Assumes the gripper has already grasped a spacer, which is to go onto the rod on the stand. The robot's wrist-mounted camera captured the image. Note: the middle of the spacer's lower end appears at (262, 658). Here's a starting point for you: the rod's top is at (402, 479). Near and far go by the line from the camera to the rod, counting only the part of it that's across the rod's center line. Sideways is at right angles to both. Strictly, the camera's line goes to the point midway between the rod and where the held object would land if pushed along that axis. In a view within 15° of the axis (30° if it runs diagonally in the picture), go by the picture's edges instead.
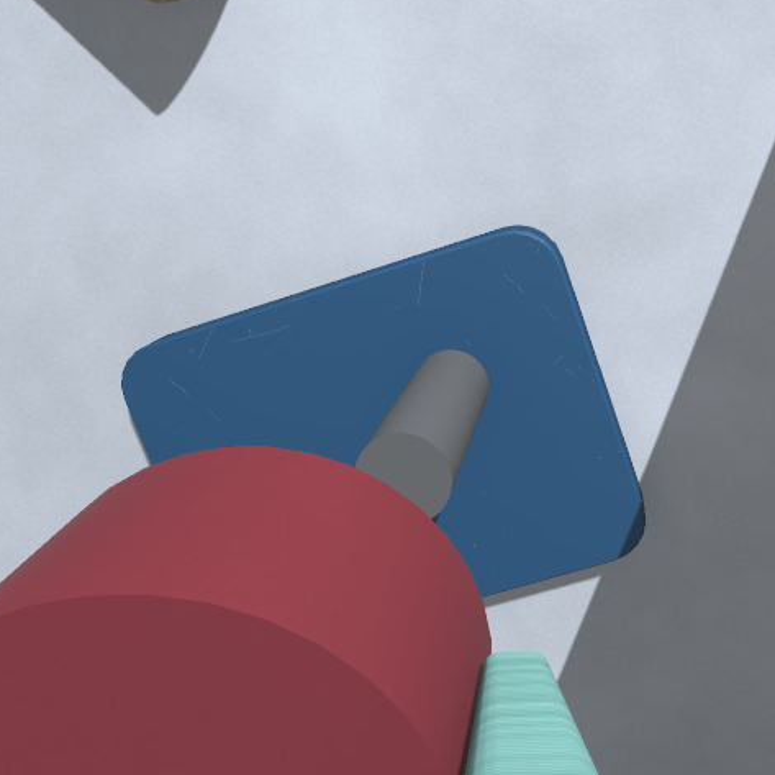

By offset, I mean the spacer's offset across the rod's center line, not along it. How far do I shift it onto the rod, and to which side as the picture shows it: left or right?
4.8 mm to the right
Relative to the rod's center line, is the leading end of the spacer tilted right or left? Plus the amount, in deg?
4° left
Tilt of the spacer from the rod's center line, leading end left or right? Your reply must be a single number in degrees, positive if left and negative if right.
4
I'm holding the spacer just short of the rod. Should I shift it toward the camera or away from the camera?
I should shift it away from the camera.
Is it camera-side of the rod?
Yes.
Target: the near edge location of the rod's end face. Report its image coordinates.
(425, 439)
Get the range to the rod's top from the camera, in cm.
12.9 cm
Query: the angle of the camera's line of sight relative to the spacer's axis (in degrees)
48
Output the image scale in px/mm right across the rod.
5.6
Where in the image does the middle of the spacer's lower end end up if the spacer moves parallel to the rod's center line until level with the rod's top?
(388, 450)
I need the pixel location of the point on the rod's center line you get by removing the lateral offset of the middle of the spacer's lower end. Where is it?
(286, 703)
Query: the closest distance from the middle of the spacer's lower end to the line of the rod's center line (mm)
6.1
